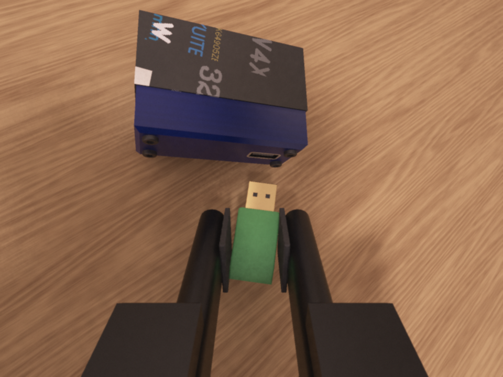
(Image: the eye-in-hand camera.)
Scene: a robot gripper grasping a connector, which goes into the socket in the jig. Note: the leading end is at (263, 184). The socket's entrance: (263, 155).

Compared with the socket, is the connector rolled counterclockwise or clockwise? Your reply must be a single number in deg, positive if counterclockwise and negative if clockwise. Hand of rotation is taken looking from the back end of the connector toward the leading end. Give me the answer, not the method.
20
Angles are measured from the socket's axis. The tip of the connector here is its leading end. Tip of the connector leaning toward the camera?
No
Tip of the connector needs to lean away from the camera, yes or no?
No
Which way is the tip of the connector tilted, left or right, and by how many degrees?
Right, 9 degrees
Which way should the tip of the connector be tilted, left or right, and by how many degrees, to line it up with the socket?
Left, 9 degrees
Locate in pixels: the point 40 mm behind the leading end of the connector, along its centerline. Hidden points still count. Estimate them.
(250, 280)
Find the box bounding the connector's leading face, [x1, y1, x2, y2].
[249, 180, 277, 187]
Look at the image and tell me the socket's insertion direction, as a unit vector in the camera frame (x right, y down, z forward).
[-0.03, -0.98, 0.22]
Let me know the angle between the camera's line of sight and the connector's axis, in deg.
72°
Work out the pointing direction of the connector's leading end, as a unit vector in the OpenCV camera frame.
[0.13, -0.95, 0.28]
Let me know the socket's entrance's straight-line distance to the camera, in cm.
13.1 cm
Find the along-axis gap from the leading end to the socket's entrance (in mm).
12.4 mm
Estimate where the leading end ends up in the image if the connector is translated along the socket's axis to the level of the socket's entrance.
(262, 156)
